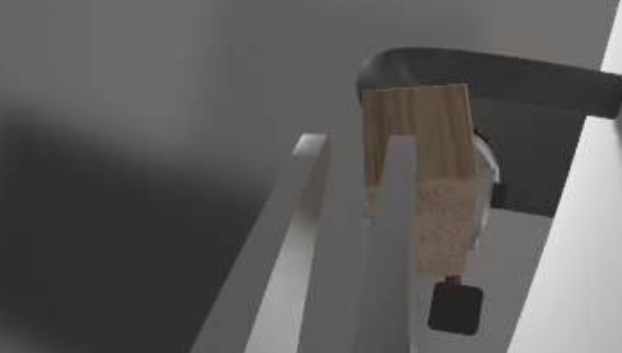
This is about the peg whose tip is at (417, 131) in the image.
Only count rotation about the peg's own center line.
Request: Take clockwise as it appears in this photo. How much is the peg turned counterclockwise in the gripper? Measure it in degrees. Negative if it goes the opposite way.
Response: 16

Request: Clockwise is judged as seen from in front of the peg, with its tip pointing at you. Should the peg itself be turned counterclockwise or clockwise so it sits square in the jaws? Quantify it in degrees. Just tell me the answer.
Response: 16 deg clockwise
